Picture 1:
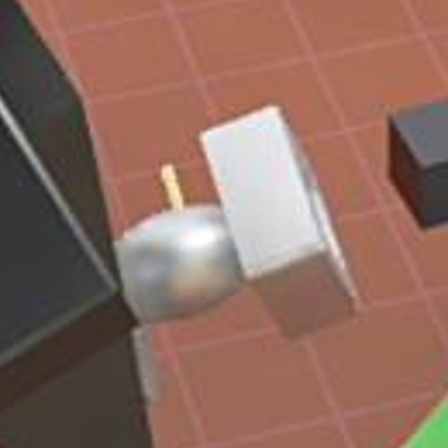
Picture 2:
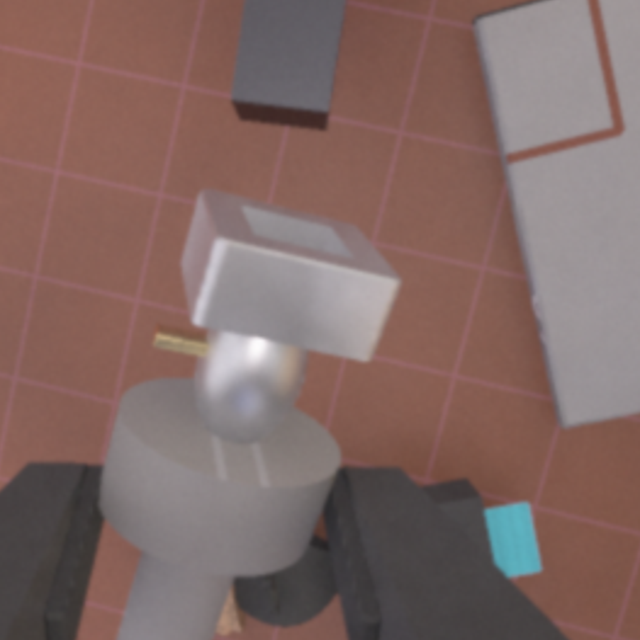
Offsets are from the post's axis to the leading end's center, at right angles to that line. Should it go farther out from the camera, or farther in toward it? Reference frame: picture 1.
Farther out from the camera, 3.2 mm.
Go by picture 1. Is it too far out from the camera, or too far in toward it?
Too far in toward the camera, 3.2 mm.
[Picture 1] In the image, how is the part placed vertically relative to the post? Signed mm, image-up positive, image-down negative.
-1.5 mm
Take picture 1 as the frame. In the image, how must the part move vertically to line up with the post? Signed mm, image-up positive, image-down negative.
+1.5 mm
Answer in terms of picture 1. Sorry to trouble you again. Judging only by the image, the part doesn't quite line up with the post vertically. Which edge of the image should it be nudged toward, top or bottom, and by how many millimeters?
Top, 1.5 mm
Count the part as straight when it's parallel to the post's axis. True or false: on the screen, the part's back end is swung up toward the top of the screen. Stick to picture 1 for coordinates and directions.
False
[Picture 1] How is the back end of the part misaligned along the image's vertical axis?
Tilted down
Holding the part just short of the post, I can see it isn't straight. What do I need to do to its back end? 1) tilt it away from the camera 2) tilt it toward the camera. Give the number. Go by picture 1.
2
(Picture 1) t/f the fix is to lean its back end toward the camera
true
